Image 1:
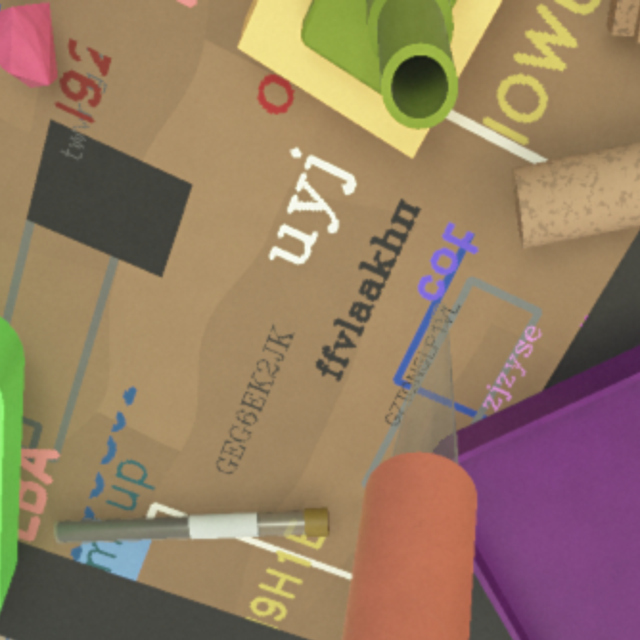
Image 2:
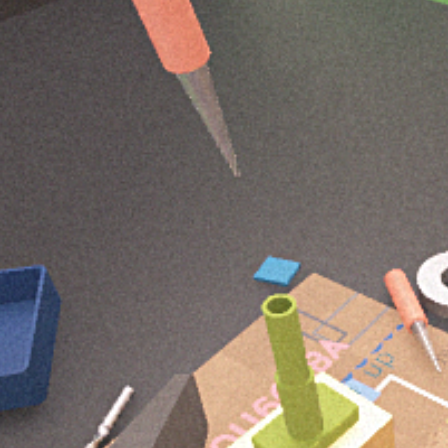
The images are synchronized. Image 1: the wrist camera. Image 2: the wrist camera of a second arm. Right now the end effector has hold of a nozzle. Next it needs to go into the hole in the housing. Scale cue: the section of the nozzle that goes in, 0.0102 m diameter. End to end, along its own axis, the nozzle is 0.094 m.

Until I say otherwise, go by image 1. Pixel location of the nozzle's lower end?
x=440, y=308
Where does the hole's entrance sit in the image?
x=419, y=87
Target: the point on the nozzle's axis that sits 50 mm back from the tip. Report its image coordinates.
x=417, y=531
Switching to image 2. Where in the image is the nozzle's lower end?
x=237, y=174
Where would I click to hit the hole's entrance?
x=279, y=305
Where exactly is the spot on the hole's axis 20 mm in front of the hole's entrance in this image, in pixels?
x=271, y=268
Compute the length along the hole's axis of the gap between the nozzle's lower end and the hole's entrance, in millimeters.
70 mm
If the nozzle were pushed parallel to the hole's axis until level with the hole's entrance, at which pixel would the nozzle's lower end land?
x=272, y=323
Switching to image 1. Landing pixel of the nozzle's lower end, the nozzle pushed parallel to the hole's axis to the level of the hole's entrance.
x=420, y=153
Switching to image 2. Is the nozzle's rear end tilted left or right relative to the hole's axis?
left
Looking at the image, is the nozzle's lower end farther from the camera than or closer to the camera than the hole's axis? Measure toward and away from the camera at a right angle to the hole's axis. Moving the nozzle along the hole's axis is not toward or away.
closer
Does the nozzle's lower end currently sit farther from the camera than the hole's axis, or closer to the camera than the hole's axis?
closer
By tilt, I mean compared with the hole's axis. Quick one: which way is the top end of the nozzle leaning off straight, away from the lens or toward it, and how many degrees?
Toward the lens, 4°
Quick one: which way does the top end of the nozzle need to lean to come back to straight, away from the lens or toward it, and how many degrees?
Away from the lens, 4°
